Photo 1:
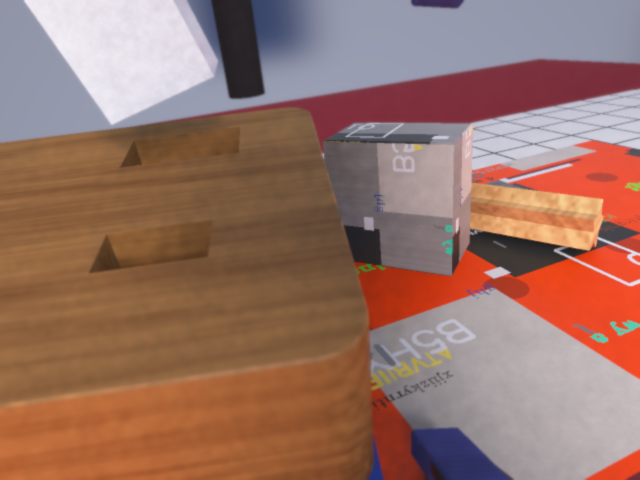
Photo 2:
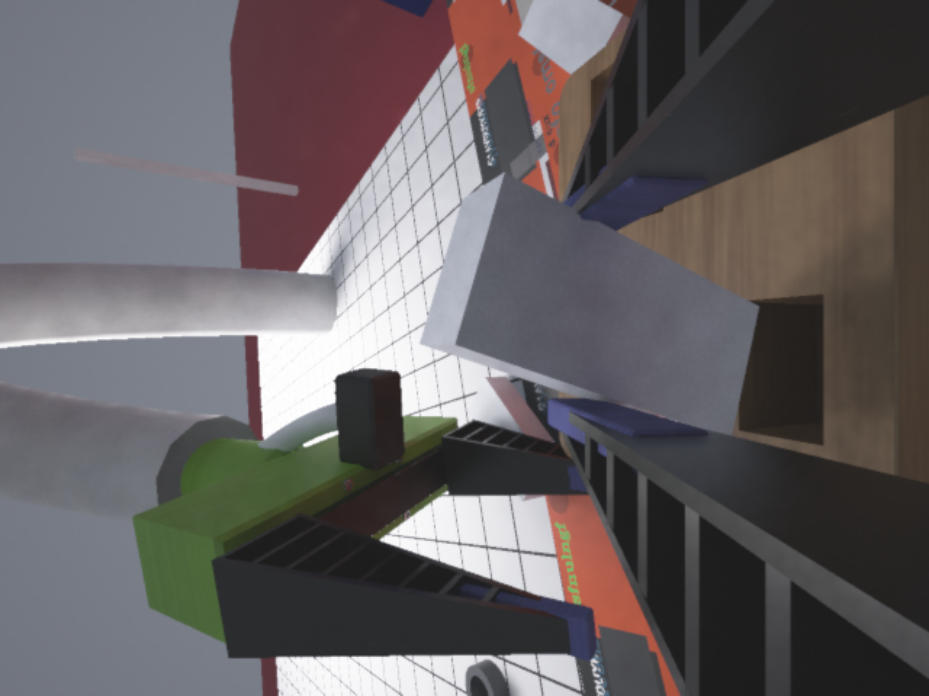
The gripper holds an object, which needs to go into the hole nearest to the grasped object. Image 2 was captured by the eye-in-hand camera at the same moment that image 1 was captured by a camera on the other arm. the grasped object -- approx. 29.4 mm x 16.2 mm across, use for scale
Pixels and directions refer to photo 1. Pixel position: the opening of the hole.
(183, 146)
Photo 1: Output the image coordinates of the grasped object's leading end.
(166, 91)
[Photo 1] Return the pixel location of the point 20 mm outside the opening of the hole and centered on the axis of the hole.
(165, 77)
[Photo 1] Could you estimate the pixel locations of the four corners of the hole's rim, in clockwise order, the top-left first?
(134, 140), (240, 126), (238, 152), (119, 168)
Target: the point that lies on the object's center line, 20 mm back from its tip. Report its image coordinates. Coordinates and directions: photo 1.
(121, 16)
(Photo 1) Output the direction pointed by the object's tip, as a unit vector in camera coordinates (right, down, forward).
[0.38, 0.75, 0.55]
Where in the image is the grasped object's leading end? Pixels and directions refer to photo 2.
(711, 369)
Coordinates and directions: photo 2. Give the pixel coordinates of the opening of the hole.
(777, 367)
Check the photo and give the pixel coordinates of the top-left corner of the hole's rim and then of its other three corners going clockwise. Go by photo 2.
(738, 301), (823, 294), (823, 445), (738, 430)
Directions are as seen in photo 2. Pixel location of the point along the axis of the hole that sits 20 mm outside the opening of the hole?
(717, 369)
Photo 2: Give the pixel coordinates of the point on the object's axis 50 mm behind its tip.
(534, 295)
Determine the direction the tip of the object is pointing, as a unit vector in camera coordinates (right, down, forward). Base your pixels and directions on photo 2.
[0.87, 0.30, 0.39]
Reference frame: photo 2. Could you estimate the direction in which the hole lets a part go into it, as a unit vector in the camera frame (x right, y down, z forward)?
[0.92, 0.00, 0.39]
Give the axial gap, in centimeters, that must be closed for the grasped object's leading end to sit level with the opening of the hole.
1.7 cm
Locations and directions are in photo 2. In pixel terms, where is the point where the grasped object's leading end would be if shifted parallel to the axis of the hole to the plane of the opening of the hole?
(762, 368)
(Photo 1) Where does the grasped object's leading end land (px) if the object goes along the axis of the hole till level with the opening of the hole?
(183, 151)
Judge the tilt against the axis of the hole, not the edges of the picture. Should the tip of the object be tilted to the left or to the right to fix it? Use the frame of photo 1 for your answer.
The tip should be tilted to the left.
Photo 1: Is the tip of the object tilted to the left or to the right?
The tip is tilted to the right.
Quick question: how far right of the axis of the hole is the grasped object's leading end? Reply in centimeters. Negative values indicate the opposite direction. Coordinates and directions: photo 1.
-0.1
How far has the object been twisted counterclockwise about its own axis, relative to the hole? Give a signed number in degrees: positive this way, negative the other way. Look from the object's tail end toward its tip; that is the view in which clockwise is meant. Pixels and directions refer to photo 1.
0
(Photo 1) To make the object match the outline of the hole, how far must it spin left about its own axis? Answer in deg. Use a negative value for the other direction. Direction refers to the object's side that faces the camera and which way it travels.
0
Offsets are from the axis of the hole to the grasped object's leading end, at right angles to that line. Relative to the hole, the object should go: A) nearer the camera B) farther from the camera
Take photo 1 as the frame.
B
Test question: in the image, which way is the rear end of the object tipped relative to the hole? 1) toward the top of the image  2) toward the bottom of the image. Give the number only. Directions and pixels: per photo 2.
1
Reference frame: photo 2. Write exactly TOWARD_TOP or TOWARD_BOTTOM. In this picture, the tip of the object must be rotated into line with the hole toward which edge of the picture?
TOWARD_TOP
